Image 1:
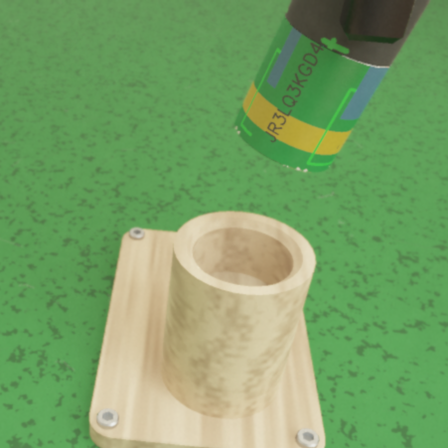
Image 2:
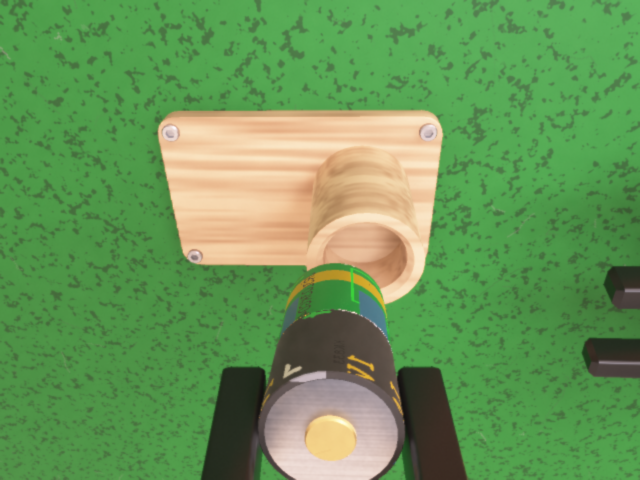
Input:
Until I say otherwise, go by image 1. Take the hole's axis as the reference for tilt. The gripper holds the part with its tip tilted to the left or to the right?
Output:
The tip is tilted to the left.

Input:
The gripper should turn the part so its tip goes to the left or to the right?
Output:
So the tip goes to the right.

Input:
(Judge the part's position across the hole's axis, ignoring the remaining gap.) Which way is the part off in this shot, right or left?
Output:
It's off to the right.

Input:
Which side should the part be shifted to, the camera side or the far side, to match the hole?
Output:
The camera side, 9.8 mm.
